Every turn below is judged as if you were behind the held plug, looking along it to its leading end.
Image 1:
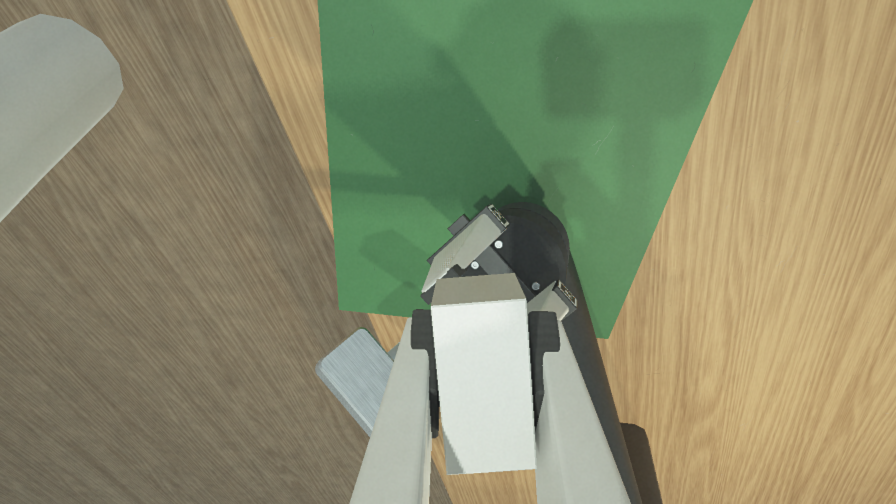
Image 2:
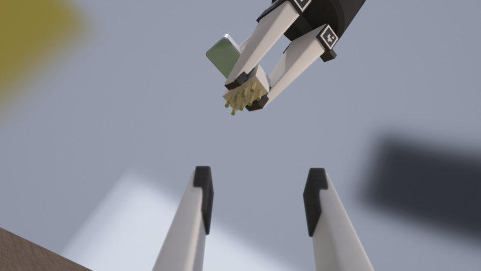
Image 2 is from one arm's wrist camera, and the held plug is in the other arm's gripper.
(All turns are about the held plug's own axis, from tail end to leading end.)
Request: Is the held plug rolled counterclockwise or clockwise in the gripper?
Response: counterclockwise
